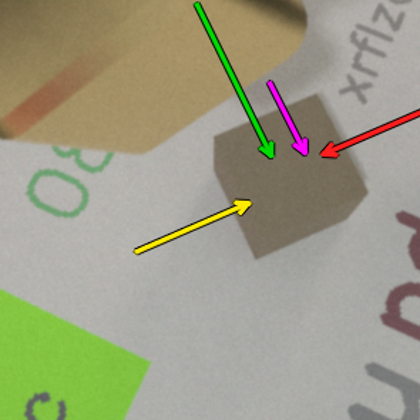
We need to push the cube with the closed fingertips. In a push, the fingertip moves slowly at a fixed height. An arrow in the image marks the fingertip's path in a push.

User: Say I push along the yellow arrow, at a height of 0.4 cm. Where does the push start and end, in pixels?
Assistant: From (136, 251) to (248, 203)

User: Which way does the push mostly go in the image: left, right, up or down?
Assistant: right

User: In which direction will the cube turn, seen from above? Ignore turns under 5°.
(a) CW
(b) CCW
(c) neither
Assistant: c
